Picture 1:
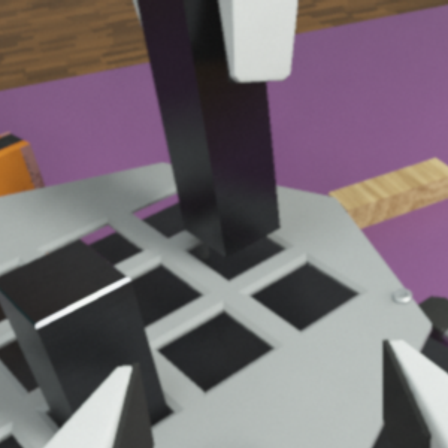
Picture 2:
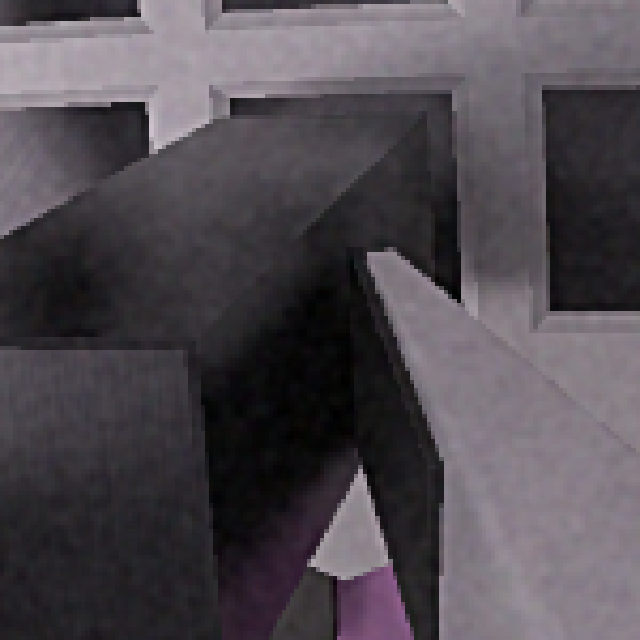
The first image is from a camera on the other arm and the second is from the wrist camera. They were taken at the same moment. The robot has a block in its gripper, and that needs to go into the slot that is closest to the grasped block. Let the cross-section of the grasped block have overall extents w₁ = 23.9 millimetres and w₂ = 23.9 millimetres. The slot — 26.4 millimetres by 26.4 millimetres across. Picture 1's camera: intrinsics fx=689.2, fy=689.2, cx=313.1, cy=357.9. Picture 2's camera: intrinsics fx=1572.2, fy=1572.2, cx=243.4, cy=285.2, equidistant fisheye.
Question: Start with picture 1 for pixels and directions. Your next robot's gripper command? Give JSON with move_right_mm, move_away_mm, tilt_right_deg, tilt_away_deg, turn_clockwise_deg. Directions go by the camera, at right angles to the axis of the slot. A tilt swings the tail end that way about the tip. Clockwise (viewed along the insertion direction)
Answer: {"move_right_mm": -0.1, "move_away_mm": 0.5, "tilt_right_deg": 0, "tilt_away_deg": 0, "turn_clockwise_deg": 0}
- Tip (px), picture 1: (232, 230)
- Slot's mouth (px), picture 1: (234, 246)
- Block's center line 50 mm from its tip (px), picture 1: (210, 88)
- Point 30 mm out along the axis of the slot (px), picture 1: (223, 170)
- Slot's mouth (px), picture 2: (344, 208)
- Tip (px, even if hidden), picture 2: (327, 219)
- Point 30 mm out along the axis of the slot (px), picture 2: (283, 271)
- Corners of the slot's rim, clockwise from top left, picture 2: (226, 99), (450, 92), (461, 316), (243, 317)
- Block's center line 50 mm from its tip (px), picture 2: (200, 348)
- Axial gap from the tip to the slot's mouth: 7.2 mm
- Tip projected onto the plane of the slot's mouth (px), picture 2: (340, 206)
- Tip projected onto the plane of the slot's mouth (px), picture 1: (235, 247)
